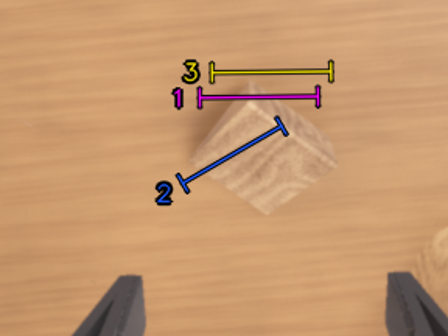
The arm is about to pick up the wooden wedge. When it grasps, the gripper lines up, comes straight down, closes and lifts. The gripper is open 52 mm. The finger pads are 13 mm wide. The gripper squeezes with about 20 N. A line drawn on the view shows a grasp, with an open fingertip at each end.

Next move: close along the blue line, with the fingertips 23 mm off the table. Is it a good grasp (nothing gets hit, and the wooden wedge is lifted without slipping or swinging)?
No
